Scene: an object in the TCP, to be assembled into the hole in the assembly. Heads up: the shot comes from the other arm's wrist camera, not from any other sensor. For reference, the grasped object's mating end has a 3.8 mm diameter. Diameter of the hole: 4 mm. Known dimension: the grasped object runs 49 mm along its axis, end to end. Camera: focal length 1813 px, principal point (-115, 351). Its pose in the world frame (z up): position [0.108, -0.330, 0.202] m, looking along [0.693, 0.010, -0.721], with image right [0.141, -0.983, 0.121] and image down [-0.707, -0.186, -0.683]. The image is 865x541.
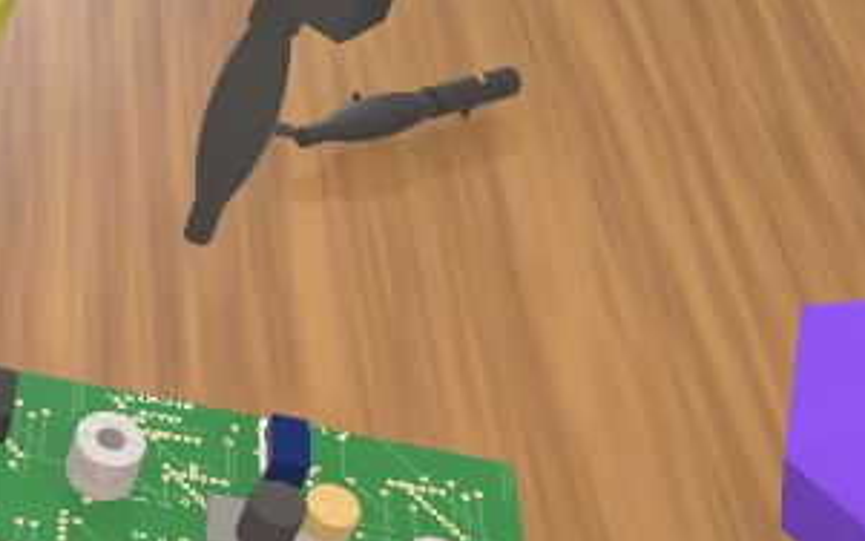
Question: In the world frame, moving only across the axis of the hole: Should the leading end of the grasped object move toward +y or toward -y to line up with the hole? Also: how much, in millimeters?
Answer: +y, 3.6 mm
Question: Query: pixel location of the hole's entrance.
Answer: (111, 438)
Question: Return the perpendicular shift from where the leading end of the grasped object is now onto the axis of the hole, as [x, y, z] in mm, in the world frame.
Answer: [-6.8, 3.6, 0.0]
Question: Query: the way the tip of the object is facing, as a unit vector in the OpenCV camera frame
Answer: [-0.18, 0.75, 0.64]
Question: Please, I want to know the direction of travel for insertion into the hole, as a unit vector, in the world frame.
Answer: [0.00, 0.00, -1.00]
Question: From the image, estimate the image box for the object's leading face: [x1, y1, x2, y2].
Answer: [182, 227, 212, 246]
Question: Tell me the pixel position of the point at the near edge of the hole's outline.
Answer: (107, 449)
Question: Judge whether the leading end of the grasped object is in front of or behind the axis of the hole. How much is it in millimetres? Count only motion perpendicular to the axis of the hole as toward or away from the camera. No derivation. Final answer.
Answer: Behind, 7.4 mm
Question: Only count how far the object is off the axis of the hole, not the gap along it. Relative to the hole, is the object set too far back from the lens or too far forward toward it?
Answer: Too far back from the lens, 7.4 mm.
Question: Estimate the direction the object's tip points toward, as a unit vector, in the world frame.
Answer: [-0.12, 0.04, -0.99]
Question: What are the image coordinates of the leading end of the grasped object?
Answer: (197, 236)
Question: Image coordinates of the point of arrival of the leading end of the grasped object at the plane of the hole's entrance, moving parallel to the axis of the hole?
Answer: (140, 405)
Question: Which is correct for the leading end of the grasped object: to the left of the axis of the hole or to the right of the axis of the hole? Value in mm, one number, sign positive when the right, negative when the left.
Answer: +2.3
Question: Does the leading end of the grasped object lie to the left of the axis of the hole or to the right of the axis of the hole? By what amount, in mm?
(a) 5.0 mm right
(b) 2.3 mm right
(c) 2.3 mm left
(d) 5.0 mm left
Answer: b
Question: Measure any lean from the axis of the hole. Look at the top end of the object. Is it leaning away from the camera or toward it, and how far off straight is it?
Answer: Away from the camera, 7 degrees
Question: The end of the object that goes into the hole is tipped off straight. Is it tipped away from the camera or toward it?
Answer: toward
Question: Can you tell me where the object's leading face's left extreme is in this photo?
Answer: (182, 231)
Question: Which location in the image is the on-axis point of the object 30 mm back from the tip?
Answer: (274, 21)
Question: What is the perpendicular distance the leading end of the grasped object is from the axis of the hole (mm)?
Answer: 7.7 mm
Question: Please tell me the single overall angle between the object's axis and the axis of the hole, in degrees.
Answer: 7°
